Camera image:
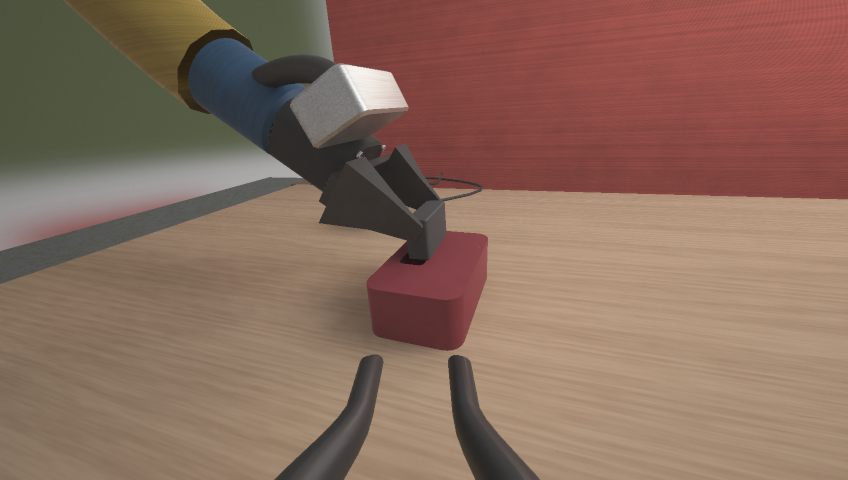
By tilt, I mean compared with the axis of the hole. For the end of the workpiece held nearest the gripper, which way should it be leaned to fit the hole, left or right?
right
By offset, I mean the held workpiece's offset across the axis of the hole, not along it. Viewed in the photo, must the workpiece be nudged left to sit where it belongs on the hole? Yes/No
Yes
